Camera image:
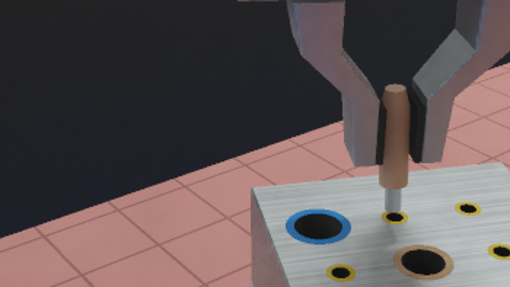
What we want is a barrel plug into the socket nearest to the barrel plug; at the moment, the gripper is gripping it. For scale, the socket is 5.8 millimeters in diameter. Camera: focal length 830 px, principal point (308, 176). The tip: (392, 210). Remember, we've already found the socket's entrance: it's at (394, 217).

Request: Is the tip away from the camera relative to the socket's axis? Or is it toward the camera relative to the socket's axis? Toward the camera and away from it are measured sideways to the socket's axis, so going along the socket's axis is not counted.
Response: away
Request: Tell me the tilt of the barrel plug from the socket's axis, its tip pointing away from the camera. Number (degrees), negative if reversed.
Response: 0.5
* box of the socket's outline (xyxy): [386, 212, 403, 221]
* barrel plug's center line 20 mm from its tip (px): (393, 158)
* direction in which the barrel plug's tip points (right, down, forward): [0.03, 0.87, 0.49]
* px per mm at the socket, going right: 3.0
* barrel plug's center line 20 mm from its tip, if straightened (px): (397, 158)
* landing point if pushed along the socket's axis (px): (392, 213)
